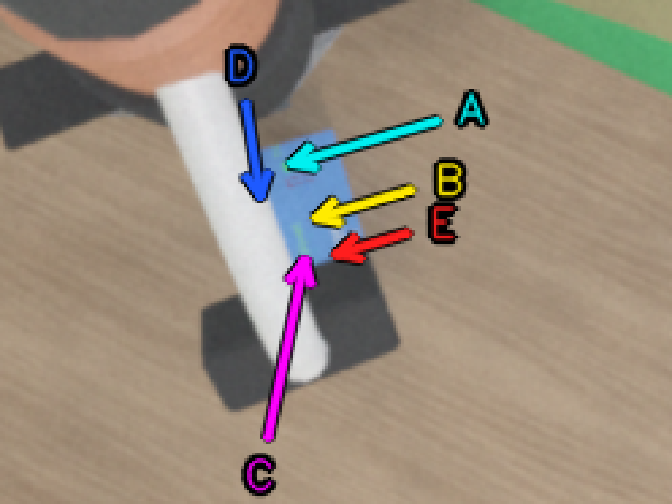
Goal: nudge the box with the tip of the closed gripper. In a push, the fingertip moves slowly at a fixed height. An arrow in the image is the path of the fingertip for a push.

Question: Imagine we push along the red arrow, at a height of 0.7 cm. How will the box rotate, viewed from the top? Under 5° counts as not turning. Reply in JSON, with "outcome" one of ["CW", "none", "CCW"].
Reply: {"outcome": "CW"}

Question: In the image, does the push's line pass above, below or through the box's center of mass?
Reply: Below it

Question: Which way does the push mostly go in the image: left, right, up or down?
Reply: left

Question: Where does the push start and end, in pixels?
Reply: From (407, 233) to (336, 254)
